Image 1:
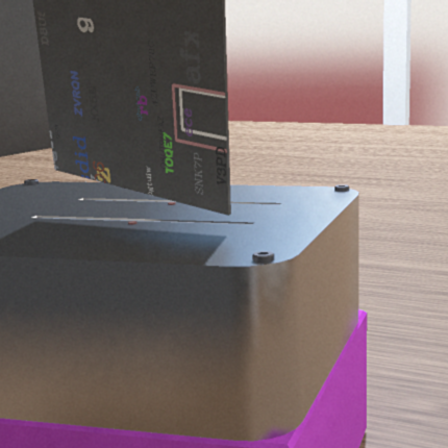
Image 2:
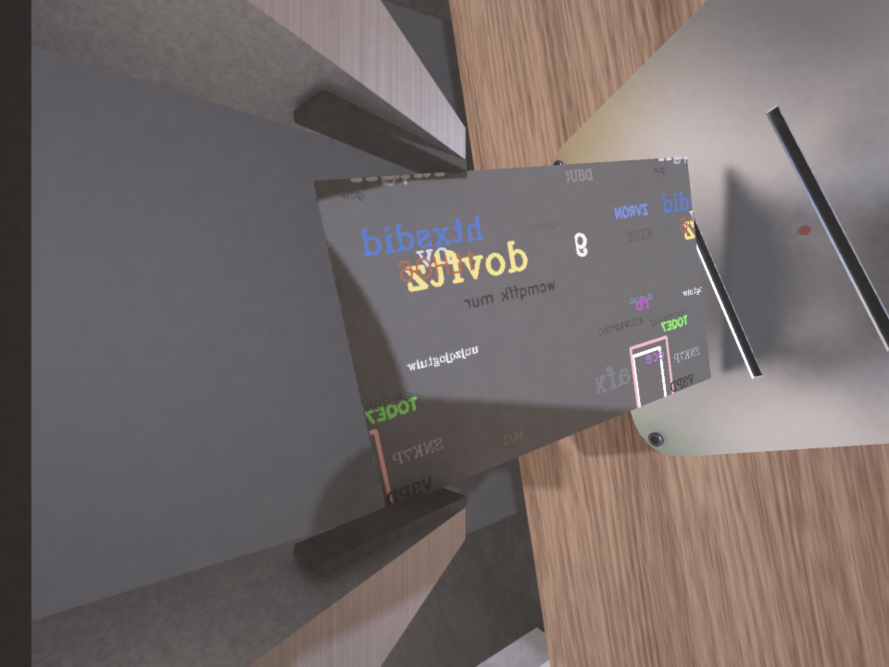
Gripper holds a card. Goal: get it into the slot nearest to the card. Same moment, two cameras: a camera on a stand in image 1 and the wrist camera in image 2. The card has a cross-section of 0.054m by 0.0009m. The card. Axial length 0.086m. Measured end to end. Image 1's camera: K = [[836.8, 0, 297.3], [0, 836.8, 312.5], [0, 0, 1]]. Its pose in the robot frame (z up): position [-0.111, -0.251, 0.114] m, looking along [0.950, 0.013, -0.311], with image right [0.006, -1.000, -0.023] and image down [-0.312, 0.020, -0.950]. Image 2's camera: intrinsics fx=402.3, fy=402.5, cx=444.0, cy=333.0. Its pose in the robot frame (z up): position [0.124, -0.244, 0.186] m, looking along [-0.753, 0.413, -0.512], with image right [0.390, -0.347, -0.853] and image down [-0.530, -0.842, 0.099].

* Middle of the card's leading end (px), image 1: (137, 191)
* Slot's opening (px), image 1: (139, 220)
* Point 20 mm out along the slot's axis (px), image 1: (132, 133)
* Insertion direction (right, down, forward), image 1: [0.02, 0.95, 0.31]
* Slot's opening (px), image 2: (712, 271)
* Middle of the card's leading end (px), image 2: (698, 270)
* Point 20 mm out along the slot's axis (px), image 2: (666, 272)
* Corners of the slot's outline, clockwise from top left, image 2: (669, 181), (675, 177), (760, 373), (752, 375)
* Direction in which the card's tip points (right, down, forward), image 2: [0.89, -0.22, 0.39]
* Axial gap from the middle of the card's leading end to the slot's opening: 6.7 mm
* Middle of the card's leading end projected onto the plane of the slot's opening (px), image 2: (712, 270)
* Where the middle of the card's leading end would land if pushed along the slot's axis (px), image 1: (139, 219)
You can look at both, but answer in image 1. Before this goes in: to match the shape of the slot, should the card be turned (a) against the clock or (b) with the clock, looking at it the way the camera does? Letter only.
a
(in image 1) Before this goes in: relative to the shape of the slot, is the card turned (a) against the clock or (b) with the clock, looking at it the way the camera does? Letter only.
b
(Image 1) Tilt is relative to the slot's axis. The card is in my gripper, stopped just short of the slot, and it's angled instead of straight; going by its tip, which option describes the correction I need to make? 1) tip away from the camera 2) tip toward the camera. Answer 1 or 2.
2
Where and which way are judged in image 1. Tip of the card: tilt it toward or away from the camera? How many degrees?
Toward, 10°
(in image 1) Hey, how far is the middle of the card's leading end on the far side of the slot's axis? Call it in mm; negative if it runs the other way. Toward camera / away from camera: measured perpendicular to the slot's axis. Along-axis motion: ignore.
0.2
